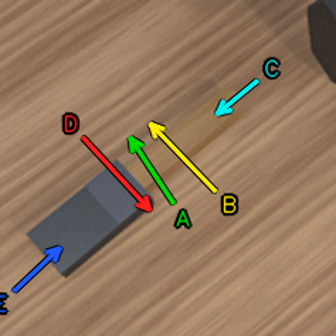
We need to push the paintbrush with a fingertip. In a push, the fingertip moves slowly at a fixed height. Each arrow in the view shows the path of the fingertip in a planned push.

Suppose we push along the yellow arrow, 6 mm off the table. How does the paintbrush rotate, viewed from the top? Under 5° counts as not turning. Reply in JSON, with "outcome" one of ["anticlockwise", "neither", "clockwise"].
{"outcome": "anticlockwise"}
